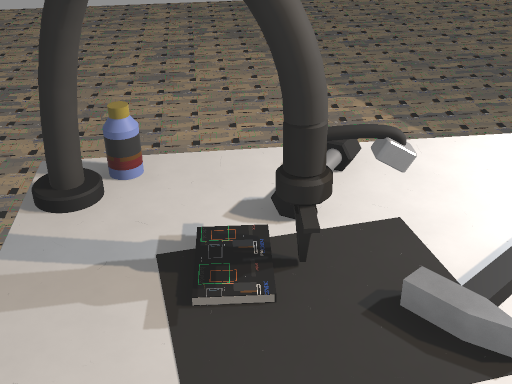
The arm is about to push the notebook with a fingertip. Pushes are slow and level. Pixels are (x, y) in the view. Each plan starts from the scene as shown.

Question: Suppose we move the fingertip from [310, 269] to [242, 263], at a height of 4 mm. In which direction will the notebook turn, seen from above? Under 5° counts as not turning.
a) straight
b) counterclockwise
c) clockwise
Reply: a

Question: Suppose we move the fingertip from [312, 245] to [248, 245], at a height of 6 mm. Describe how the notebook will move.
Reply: It slides, and turns counterclockwise by about 15° (seen from above).

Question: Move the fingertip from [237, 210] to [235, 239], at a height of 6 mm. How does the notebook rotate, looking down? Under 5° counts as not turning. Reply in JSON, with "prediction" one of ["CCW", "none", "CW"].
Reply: {"prediction": "none"}

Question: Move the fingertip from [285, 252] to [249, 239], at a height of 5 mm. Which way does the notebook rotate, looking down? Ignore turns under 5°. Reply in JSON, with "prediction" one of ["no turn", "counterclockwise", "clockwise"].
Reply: {"prediction": "counterclockwise"}

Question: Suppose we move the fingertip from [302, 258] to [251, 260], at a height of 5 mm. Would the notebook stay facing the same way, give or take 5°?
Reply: Yes.

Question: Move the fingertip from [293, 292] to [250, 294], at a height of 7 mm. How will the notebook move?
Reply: It slides, and turns clockwise by about 15° (seen from above).

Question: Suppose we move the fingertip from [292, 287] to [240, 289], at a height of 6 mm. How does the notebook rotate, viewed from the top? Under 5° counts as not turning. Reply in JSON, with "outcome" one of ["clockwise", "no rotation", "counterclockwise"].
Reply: {"outcome": "clockwise"}
